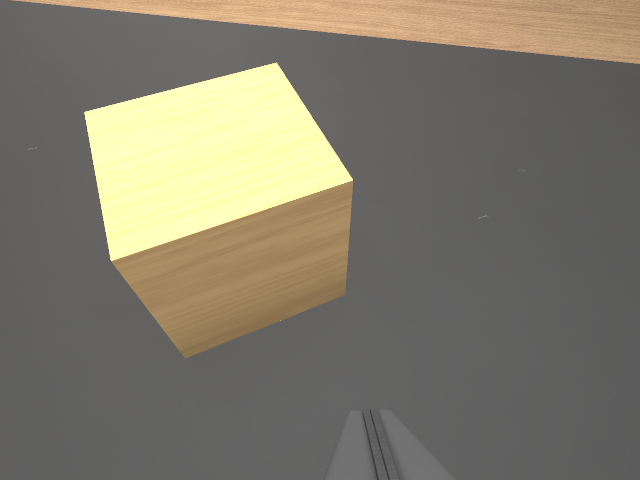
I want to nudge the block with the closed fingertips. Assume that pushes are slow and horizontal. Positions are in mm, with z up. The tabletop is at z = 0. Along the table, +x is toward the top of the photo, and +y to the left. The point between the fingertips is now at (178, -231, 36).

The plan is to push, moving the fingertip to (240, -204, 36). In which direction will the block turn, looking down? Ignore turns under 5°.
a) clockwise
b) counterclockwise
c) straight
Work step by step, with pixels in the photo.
The push goes from (370, 434) to (274, 229).
In the photo, it goes mostly up.
The center of mass is at (229, 214). Projected to the push's height, it's at (227, 207).
The push's line passes right of the center of mass.
Pushing up, right of the center of mass, turns it counterclockwise.
Answer: b
